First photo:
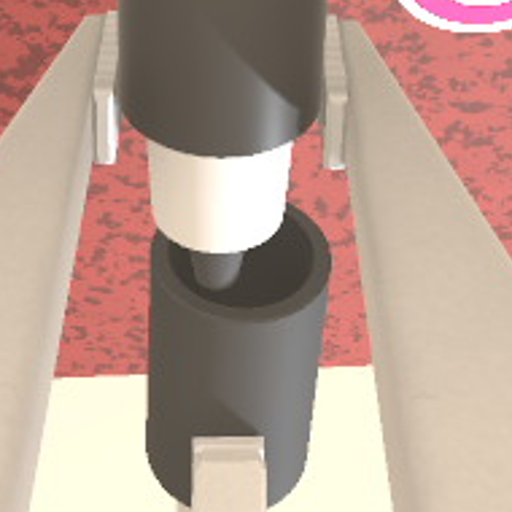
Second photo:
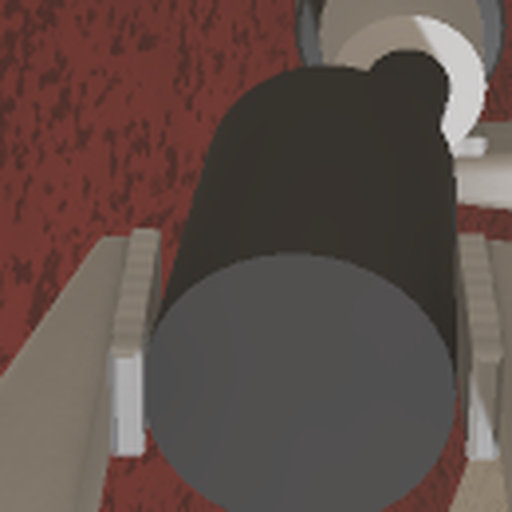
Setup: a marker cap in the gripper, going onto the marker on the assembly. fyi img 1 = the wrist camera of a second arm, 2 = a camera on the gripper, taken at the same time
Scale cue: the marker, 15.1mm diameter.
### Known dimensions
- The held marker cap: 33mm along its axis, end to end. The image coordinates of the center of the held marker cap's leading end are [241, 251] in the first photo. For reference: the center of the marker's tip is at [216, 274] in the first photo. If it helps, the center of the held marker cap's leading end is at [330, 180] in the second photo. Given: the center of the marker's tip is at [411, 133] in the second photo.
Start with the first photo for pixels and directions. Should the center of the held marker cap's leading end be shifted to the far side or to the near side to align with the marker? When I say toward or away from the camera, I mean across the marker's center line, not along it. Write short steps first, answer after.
The first photo: leading end at [241, 251], marker at [216, 274]
The second photo: leading end at [330, 180], marker at [411, 133]
Let g be the gap along the axis, d the offset away from the first photo's camera, and s the offset to the right in the first photo
s ≈ 2.6 mm
In the first photo it looks -2.6 mm out along the axis: 0.73 g - 0.68 d + 0.01 s = -2.6
In the second photo it looks -6.9 mm across the axis (right is positive): -1.0 d - 0.06 s = -6.9
Solving: g = 2.7 mm, d = 6.7 mm
=> near side
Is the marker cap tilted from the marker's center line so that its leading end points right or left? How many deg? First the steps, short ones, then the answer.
Leading end at [241, 251]
30 mm back along its center line: [227, 425]
If it were straight, that would be at [234, 438]
The difference has a component of 7.2 px left
At about 8.12 px/mm, that's 7.2 / 8.12 = 0.9 mm
Its back end leans asin(0.9 / 30) = 2° that way, so its leading end points right
=> right, 2 degrees
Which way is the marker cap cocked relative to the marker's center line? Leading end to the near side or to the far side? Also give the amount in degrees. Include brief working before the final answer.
Leading end at [241, 251]
30 mm back along its center line: [227, 425]
If it were straight, that would be at [234, 438]
The difference has a component of 12.4 px to the far side
At about 6.56 px/mm, that's 12.4 / 6.56 = 1.9 mm
Its back end leans asin(1.9 / 30) = 4° that way, so its leading end points to the near side
=> near side, 4 degrees
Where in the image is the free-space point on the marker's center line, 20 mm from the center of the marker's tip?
[213, 408]
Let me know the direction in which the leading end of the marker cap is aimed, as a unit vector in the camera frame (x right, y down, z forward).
[0.04, -0.85, -0.53]
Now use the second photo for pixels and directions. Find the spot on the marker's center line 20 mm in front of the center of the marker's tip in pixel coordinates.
[423, 248]
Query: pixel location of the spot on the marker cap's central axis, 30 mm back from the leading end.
[302, 368]
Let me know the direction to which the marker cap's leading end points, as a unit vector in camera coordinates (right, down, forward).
[0.04, -0.38, 0.93]
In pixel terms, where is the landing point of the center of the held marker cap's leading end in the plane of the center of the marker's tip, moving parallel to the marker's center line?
[330, 166]
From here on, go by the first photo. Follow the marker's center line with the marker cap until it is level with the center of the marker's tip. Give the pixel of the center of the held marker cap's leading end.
[241, 232]
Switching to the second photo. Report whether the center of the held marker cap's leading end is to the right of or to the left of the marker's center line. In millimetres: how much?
left, 6.8 mm
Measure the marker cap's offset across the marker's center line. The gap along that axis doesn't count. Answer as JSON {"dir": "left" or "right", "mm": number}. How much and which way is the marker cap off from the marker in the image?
{"dir": "left", "mm": 6.8}
